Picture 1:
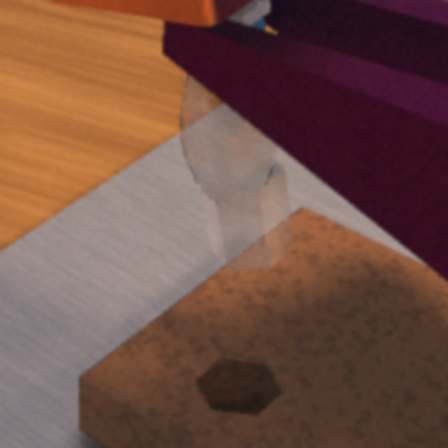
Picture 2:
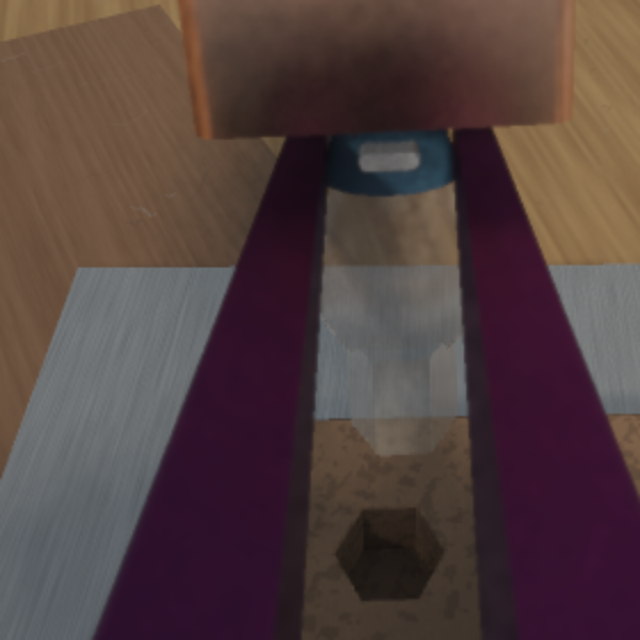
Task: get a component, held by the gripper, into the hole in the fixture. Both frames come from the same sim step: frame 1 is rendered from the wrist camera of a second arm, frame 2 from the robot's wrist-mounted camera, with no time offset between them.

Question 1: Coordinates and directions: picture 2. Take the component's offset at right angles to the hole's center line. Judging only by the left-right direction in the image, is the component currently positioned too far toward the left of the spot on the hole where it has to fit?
No
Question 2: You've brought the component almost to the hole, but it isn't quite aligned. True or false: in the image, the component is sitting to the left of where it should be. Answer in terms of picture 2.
False
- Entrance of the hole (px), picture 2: (390,550)
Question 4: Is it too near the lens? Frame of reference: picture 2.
No
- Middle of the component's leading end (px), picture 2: (404,423)
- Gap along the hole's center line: 27.8 mm
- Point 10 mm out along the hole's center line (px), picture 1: (243,341)
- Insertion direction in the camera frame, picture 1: [-0.01, 0.67, 0.75]
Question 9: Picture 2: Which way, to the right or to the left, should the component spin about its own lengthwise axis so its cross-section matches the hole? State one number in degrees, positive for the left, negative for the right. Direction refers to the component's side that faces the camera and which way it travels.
0.0
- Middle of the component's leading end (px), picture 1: (253,250)
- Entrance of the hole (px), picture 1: (238,385)
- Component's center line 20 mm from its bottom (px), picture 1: (236,138)
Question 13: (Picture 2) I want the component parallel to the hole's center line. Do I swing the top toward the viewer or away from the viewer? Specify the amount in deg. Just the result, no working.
Toward, 12.8 deg
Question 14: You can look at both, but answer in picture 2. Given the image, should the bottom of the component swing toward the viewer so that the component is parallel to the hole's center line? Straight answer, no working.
No
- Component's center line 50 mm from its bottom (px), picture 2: (385,56)
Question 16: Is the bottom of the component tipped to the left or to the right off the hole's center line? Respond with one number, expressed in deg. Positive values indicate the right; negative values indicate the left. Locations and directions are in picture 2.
3.7
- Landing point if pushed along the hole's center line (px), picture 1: (240,378)
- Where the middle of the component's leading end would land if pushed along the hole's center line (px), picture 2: (401,544)
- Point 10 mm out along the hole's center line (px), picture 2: (390,510)
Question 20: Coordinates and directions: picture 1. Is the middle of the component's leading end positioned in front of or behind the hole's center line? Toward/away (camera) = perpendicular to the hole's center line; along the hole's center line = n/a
Behind
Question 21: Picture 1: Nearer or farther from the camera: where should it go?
nearer
